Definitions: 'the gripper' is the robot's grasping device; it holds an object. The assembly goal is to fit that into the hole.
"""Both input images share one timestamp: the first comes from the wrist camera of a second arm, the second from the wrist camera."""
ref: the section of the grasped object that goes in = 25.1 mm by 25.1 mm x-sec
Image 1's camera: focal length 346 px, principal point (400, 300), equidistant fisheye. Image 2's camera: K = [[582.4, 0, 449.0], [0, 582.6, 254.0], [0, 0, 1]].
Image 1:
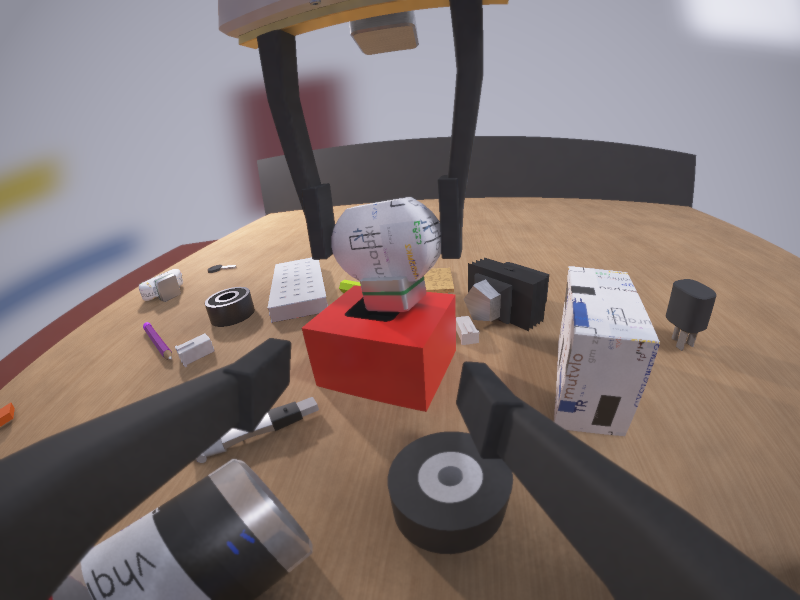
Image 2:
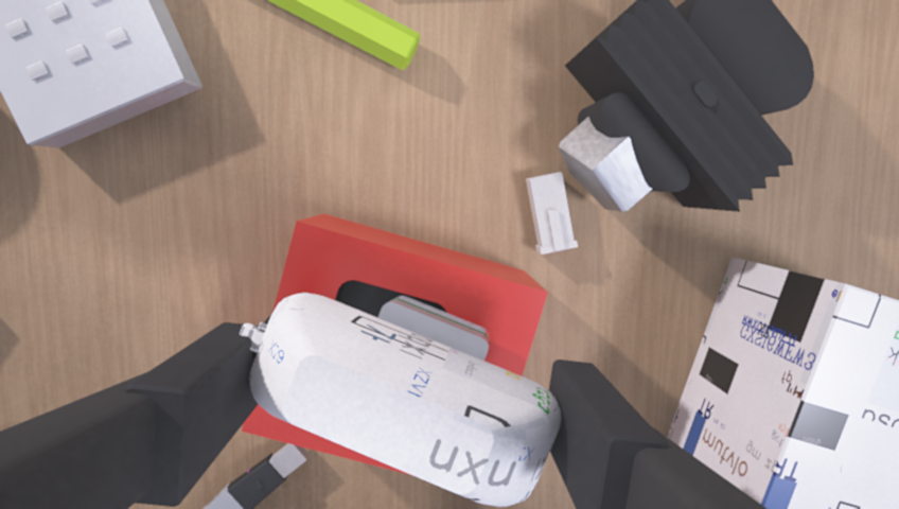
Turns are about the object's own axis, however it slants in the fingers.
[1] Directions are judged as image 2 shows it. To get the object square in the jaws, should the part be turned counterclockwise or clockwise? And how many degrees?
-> Counterclockwise, 14°
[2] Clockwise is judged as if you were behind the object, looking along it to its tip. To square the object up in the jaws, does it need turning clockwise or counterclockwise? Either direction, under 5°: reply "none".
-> Counterclockwise
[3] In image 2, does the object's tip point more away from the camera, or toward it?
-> Away
